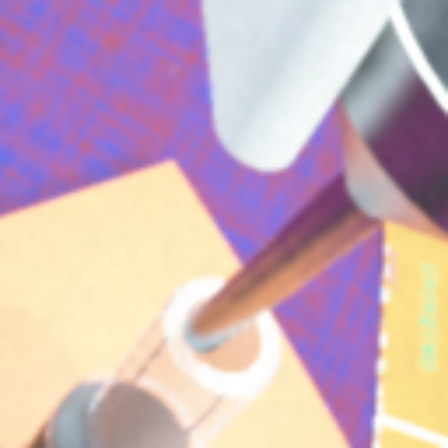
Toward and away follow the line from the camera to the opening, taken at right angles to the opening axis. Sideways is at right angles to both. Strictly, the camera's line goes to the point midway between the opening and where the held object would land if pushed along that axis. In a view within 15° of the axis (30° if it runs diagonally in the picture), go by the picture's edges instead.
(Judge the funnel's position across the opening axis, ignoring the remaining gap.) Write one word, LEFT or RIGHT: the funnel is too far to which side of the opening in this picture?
LEFT
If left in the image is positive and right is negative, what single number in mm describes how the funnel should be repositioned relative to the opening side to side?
-3 mm
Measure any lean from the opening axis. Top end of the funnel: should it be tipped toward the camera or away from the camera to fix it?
away
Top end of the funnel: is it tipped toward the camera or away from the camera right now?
toward
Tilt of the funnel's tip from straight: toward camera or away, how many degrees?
Away, 6.1°
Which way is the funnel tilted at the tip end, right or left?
Left
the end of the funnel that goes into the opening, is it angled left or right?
left
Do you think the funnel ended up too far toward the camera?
Yes
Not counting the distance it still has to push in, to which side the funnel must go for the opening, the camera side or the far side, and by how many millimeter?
To the far side, 3 mm.
